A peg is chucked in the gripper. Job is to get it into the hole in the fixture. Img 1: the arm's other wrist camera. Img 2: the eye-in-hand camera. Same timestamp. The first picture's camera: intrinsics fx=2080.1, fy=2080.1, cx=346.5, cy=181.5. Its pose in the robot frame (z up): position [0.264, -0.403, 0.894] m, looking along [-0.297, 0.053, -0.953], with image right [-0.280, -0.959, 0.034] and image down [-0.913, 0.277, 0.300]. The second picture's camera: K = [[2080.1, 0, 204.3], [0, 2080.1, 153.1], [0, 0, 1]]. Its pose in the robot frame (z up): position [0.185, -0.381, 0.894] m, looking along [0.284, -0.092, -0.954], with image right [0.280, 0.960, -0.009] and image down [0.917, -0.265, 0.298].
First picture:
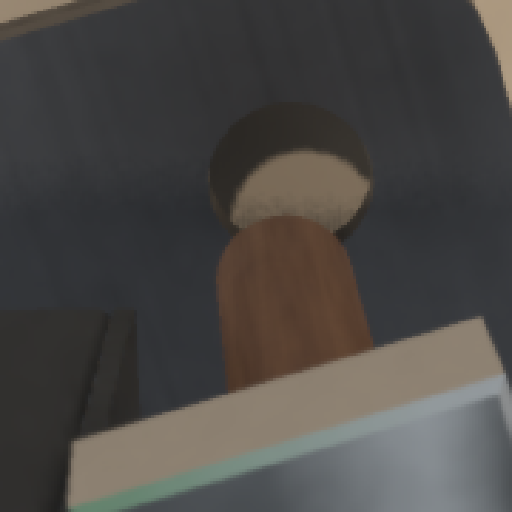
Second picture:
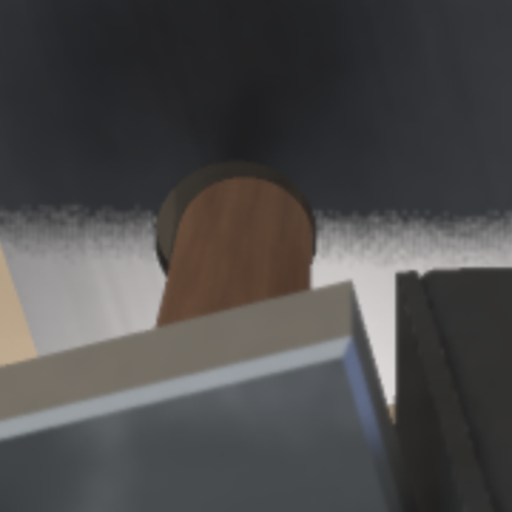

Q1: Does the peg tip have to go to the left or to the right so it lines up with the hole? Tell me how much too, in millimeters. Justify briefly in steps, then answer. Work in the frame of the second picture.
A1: Tip at [245, 241], hole at [235, 238]
Gap along the axis ≈ 9.0 mm
Pushed straight in, it lands at [243, 192]
Its miss has a component of 9.0 px to the right
Scale that way ≈ 16.16 px/mm
Offset = 9.0 / 16.16 = 0.6 mm
So: Left, 0.6 mm
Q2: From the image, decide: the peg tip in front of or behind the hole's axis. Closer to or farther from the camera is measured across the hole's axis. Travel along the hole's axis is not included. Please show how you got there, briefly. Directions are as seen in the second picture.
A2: The second picture: tip at [245, 241], hole at [235, 238]
The first picture: tip at [284, 279], hole at [291, 182]
Let g be the gap along the axis, d the offset away from the second picture's camera, and s the offset to the right in the second picture
s ≈ 0.6 mm
In the second picture it looks 0.2 mm out along the axis: 0.34 g + 0.94 d - 0.01 s = 0.2
In the first picture it looks 5.6 mm out along the axis: 0.3 g - 0.95 d + 0.01 s = 5.6
Solving: g = 9.0 mm, d = -3.0 mm
So: In front
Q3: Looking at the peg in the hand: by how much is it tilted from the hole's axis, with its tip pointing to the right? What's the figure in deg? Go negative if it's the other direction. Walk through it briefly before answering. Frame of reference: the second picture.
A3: Tip at [245, 241]
30 mm back along its center line: [211, 472]
If it were straight, that would be at [251, 474]
The difference has a component of 40.1 px to the left
At about 22.85 px/mm, that's 40.1 / 22.85 = 1.8 mm
Its back end leans asin(1.8 / 30) = 3° that way, so its tip points to the right
So: 3
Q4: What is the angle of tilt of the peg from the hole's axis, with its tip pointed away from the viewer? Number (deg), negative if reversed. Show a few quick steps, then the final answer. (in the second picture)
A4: If it were straight, the peg would be seen about 20° from end-on
It's seen about 20° from end-on
Its back end leans 20 - 20 = 0°
So: 0
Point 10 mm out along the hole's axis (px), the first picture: [292, 234]
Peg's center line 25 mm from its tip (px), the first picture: [319, 466]
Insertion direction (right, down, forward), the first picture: [-0.03, -0.30, 0.95]
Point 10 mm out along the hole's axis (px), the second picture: [236, 297]
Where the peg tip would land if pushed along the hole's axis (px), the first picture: [283, 229]
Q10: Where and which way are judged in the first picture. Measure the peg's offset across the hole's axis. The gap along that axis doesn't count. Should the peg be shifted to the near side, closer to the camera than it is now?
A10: Yes
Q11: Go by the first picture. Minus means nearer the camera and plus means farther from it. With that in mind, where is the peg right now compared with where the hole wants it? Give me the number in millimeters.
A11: +3.0 mm
